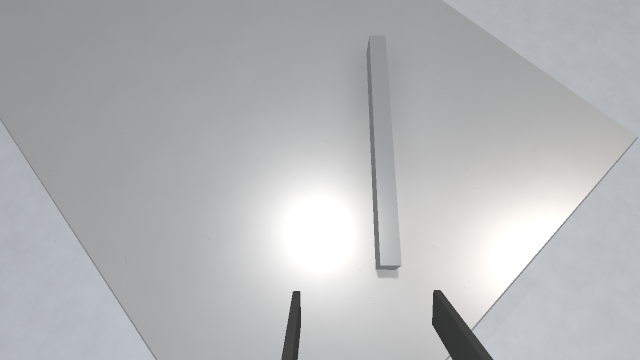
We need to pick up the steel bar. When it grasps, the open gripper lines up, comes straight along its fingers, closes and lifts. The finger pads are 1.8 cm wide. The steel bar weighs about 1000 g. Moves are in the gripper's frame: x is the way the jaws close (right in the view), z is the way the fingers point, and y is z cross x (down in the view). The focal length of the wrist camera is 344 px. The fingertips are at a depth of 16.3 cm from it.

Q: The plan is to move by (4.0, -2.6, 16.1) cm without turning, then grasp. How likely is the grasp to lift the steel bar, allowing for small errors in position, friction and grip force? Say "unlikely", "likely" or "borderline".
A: unlikely
